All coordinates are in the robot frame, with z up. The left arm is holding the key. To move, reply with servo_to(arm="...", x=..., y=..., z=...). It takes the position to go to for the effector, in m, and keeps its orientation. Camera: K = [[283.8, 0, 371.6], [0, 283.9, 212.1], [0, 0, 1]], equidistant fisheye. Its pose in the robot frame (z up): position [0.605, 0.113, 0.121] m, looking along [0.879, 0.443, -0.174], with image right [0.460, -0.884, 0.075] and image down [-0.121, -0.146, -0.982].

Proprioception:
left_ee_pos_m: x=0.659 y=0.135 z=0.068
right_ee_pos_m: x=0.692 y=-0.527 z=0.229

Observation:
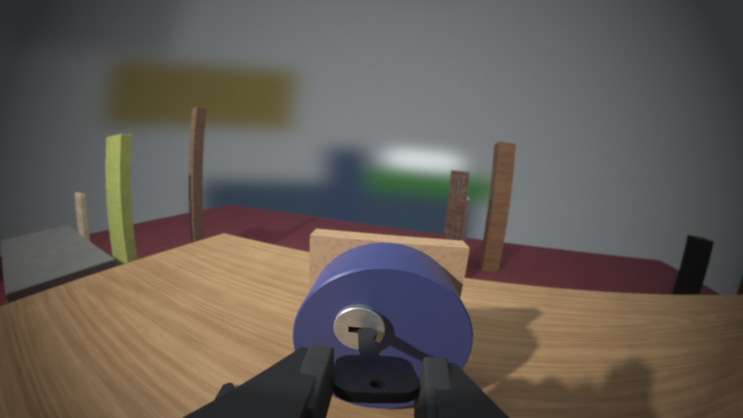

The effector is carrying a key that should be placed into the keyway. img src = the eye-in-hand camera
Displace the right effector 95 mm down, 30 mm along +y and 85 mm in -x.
servo_to(arm="right", x=0.607, y=-0.497, z=0.134)
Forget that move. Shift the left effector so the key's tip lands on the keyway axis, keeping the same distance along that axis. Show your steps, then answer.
Now at x=0.659 y=0.135 z=0.068
Move by x=-0.001 y=0.003 z=-0.001
x: 0.659 - 0.001 = 0.658
y: 0.135 + 0.003 = 0.138
z: 0.068 - 0.001 = 0.067
=> servo_to(arm="left", x=0.658, y=0.138, z=0.067)
